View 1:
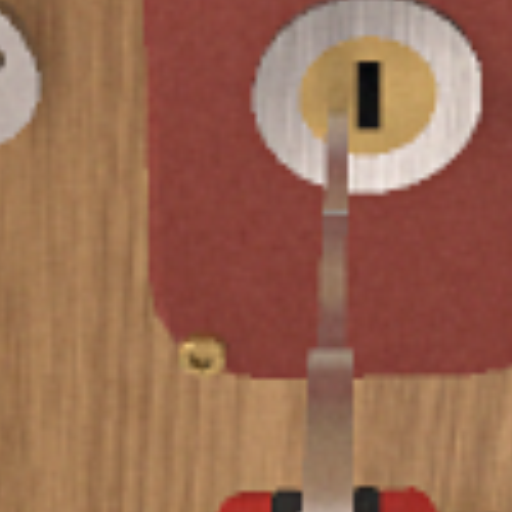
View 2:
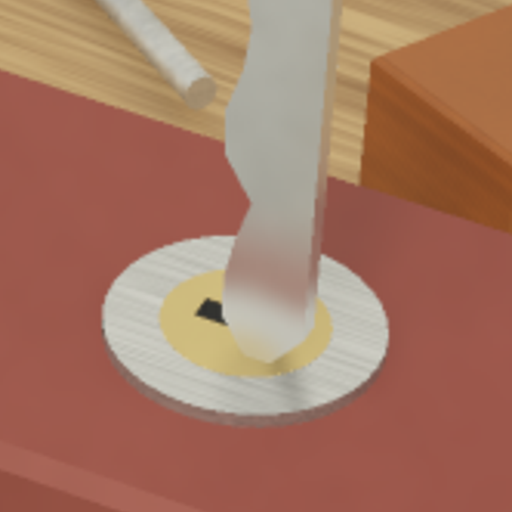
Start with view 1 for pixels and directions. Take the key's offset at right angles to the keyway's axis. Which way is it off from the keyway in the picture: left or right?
Left

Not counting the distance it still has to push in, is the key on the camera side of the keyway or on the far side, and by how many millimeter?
On the far side, 2.5 mm.

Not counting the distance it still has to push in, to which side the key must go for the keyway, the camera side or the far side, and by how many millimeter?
To the camera side, 2.5 mm.

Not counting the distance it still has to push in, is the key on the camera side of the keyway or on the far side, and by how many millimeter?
On the far side, 2.5 mm.
